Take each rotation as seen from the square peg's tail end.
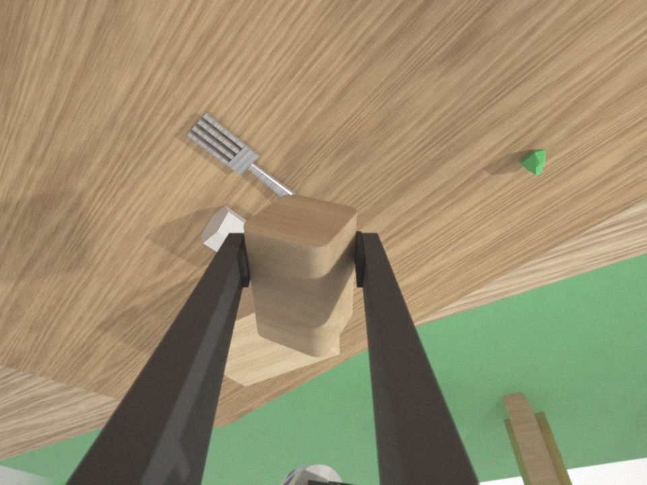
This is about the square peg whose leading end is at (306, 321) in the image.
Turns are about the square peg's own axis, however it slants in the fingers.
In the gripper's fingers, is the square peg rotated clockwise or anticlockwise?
Clockwise
